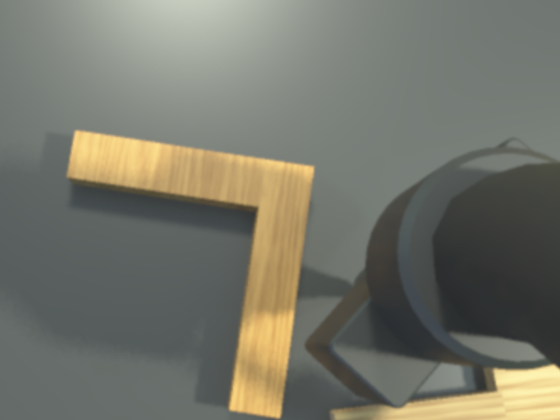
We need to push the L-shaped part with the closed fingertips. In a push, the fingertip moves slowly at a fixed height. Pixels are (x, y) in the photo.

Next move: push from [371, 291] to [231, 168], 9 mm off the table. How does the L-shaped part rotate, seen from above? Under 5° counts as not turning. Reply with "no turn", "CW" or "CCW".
CCW
